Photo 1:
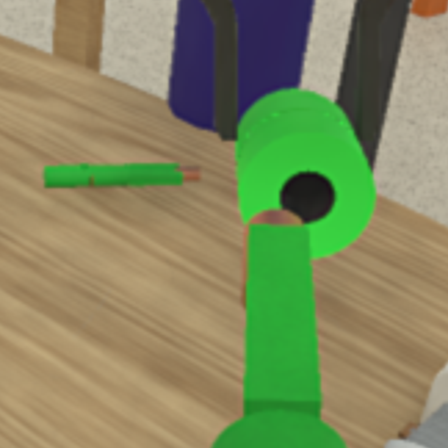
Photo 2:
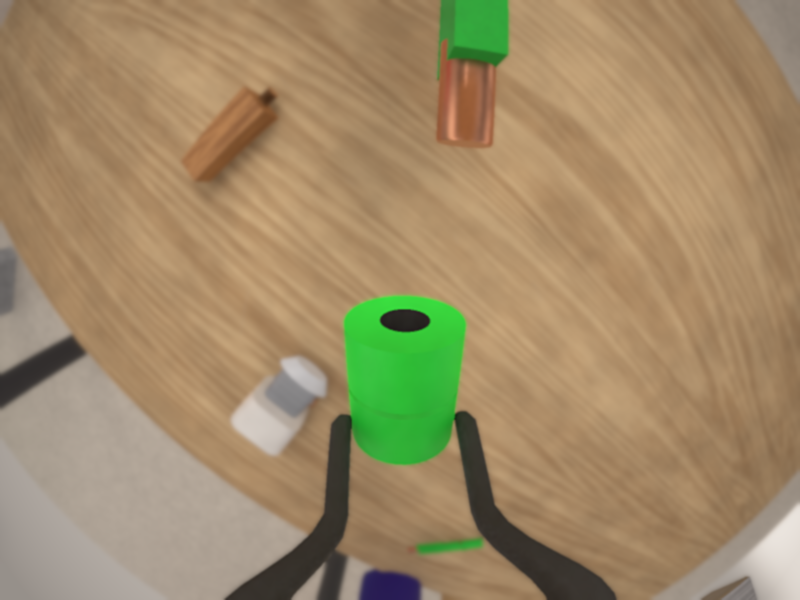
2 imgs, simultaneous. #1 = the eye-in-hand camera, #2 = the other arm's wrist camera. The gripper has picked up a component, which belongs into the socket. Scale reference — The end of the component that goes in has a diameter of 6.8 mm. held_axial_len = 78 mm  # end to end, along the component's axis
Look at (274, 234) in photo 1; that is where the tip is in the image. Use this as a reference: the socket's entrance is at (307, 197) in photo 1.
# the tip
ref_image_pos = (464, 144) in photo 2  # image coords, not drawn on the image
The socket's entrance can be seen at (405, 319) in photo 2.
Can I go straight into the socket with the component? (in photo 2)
No. Swing the component's back end 2.0° to the left and 5.8° toward the viewer, pivoting on its tip. Shift the component 7 mm to the left and 5 mm away from the viewer. Then push it straight in.
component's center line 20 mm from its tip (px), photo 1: (276, 339)
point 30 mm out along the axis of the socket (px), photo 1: (332, 297)
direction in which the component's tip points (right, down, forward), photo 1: [0.00, -0.64, 0.77]
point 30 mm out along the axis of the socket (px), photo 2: (409, 112)
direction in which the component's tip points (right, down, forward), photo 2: [-0.06, 0.95, 0.31]
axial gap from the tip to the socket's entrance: 26 mm
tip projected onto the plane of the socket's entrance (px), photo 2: (451, 337)
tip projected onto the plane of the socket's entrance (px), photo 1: (263, 158)
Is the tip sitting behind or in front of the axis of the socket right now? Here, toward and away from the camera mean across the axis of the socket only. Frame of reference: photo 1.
in front
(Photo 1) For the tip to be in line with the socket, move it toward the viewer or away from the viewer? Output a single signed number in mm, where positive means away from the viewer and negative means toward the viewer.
7
